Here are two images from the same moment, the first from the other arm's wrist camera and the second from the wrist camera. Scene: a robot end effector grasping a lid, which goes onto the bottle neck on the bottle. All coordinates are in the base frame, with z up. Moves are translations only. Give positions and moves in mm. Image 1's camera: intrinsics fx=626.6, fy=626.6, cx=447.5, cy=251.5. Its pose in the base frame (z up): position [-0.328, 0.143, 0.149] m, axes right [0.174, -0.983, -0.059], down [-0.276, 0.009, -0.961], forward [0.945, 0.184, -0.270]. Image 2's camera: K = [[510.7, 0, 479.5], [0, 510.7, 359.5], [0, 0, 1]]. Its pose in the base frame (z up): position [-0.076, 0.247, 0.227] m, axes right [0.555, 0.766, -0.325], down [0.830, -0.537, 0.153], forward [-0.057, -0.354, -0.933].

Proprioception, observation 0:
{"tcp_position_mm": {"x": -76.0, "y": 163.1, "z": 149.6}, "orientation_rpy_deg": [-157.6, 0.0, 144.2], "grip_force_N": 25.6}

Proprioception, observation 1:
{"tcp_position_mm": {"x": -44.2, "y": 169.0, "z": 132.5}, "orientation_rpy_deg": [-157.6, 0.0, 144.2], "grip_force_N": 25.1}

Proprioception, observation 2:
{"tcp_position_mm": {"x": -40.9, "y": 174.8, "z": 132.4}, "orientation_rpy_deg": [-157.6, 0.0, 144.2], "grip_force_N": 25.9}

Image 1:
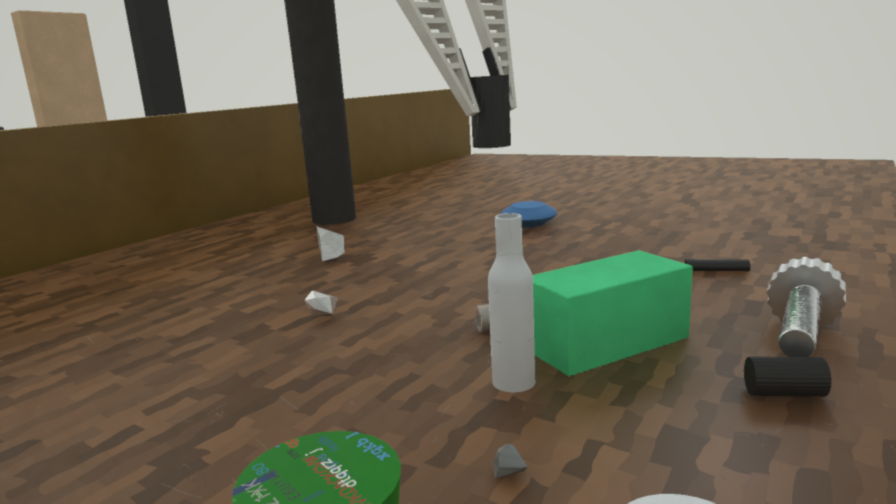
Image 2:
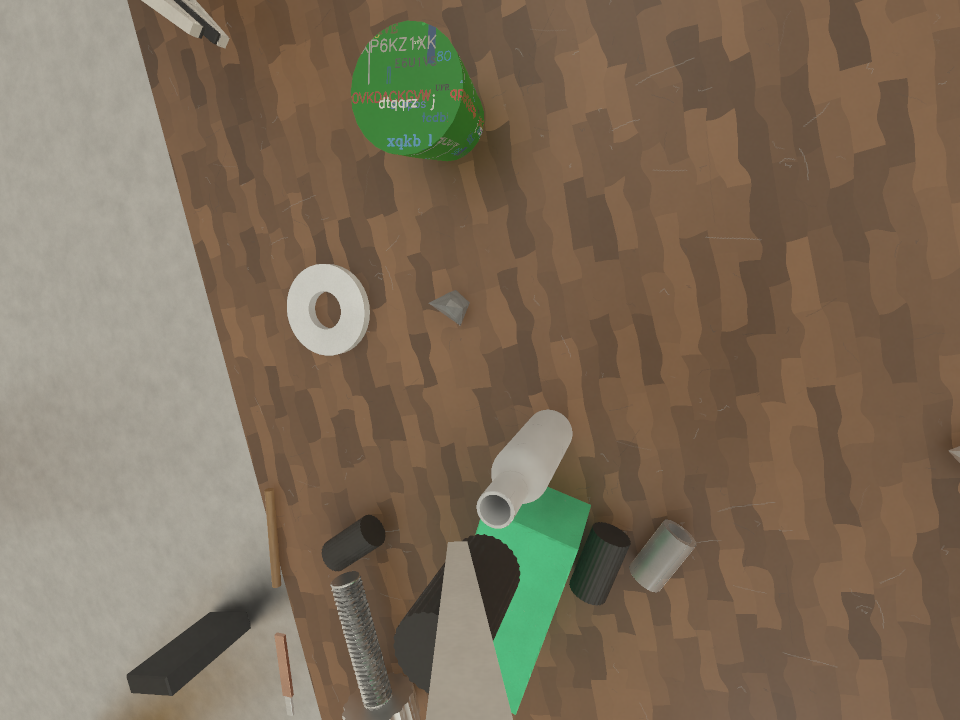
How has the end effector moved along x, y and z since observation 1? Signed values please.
{"x": 3.3, "y": 5.8, "z": -0.1}
